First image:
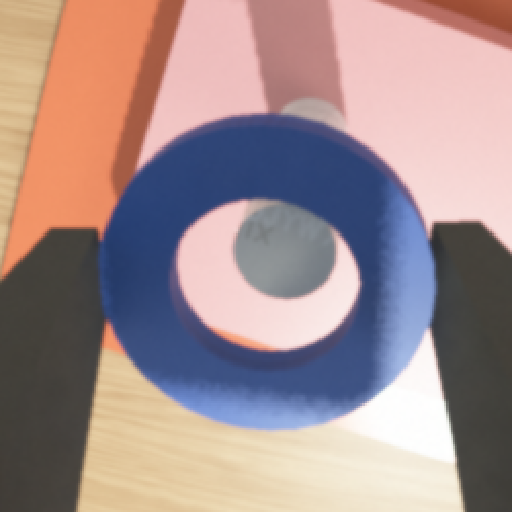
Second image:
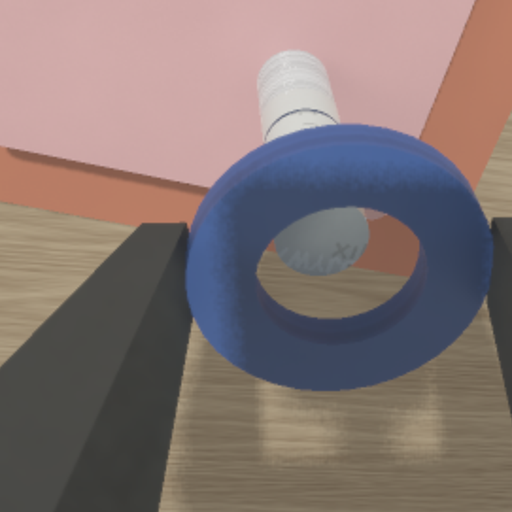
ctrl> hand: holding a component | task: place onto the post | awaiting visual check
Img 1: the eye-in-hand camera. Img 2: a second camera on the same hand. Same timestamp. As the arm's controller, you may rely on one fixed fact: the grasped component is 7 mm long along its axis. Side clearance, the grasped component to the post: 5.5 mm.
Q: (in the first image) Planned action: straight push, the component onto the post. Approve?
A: Yes. It's lined up and straight, so guide it straight on.
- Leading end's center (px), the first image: (268, 269)
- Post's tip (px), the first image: (284, 252)
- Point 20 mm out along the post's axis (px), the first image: (271, 313)
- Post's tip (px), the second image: (321, 237)
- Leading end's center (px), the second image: (337, 254)
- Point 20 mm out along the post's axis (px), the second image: (336, 315)
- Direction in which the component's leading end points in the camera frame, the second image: [-0.11, -0.54, 0.83]
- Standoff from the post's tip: 5.5 mm
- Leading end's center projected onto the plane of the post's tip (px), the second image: (333, 235)
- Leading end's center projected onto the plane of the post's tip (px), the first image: (272, 254)
